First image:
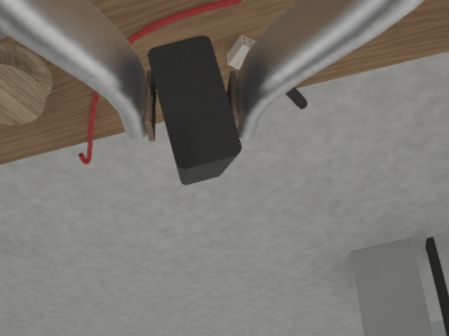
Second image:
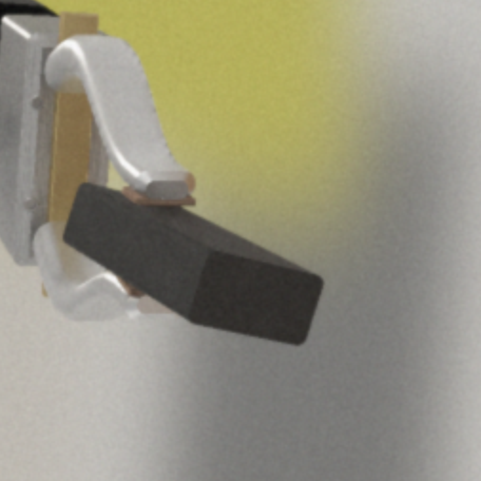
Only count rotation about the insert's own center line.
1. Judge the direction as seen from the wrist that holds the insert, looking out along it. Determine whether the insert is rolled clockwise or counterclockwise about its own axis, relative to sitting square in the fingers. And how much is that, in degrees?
Counterclockwise, 15°
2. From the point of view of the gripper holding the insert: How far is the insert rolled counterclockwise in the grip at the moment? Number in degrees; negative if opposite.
15
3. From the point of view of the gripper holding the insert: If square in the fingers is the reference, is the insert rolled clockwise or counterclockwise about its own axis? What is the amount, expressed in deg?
Counterclockwise, 15°
